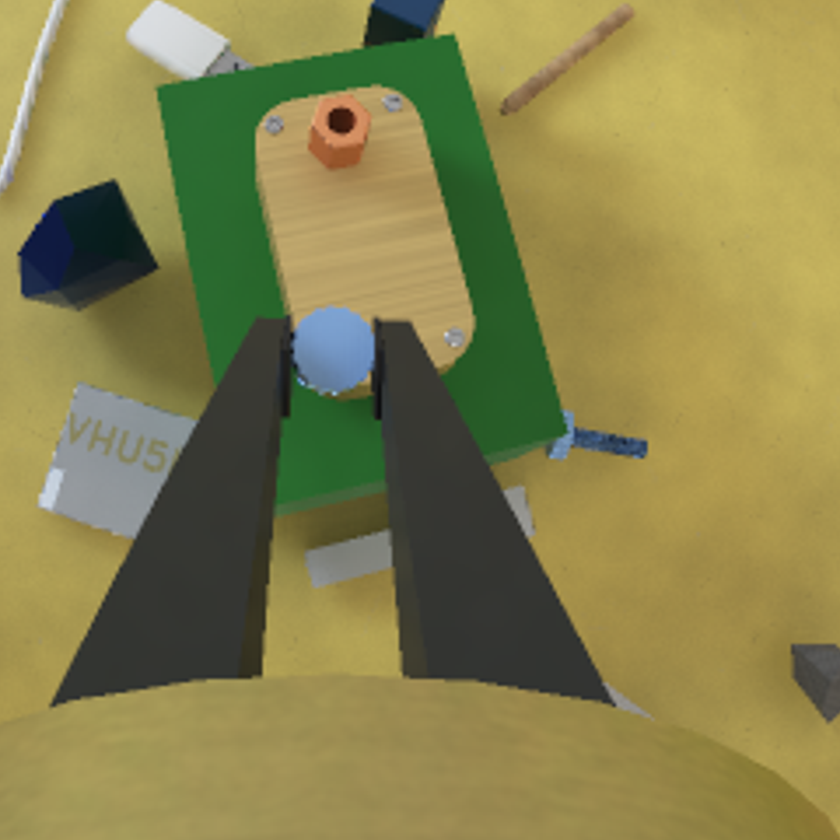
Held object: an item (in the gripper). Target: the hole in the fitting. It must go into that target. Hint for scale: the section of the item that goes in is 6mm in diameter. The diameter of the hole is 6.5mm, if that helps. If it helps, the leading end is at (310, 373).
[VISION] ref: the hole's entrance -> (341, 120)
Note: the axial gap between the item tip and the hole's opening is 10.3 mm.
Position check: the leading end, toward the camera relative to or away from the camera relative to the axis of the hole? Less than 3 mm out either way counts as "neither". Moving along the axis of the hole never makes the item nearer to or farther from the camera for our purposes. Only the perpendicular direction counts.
Toward
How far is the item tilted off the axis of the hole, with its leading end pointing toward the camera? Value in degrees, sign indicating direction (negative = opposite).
-1
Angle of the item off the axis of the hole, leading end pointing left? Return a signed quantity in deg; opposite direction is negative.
+6
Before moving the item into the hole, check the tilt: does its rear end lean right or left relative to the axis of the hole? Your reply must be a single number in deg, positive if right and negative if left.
+6
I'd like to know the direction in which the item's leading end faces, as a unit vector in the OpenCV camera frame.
[-0.24, 0.21, 0.95]
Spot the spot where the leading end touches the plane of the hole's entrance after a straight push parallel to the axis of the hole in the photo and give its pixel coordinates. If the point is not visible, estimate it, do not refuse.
(308, 382)
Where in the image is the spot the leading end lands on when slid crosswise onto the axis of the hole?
(344, 100)
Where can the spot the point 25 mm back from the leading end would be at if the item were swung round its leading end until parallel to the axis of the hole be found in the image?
(316, 346)
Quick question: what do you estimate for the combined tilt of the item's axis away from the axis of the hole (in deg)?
6 degrees
